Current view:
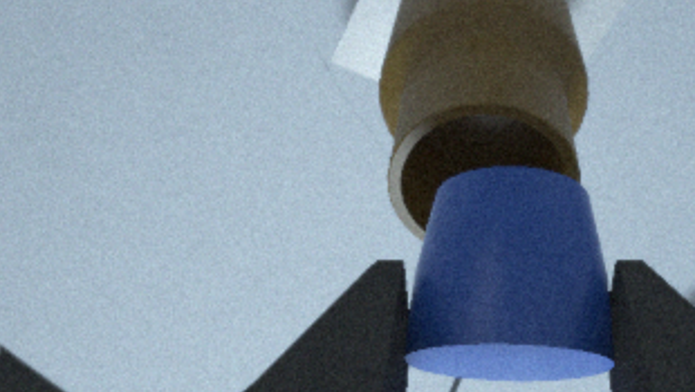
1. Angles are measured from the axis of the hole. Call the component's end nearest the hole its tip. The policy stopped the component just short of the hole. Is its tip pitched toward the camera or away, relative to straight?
Its tip is pitched toward the camera.
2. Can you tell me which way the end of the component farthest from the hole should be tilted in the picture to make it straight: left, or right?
Right
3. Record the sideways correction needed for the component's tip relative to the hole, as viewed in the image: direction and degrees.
Left, 3°
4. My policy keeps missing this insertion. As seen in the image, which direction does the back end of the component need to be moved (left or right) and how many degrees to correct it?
Right, 3 degrees
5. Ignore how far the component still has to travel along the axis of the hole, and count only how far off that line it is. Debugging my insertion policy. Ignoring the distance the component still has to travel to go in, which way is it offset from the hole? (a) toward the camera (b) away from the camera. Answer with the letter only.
a
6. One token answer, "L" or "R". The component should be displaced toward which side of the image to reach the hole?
L
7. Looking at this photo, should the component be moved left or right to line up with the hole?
It should be moved left.
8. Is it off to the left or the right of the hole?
right
